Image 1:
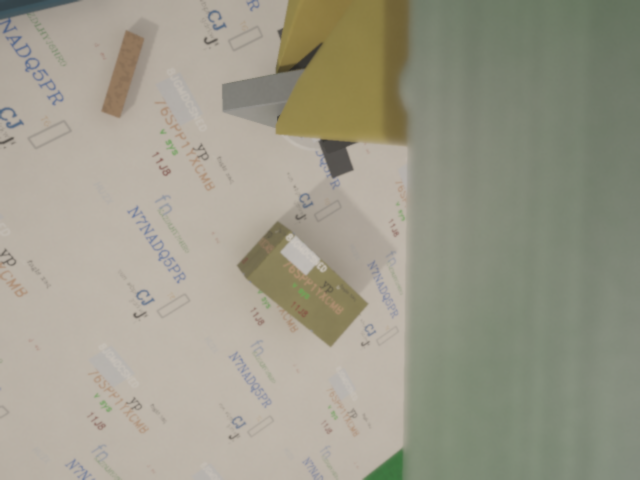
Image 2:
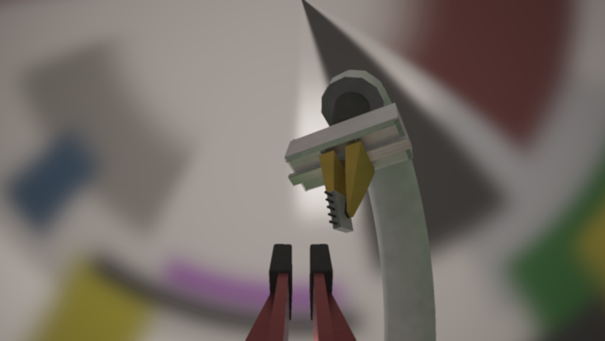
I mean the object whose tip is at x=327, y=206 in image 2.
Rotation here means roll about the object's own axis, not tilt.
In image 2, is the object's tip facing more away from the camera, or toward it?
Toward
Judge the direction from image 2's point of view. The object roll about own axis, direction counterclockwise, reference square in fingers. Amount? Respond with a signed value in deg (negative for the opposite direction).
0
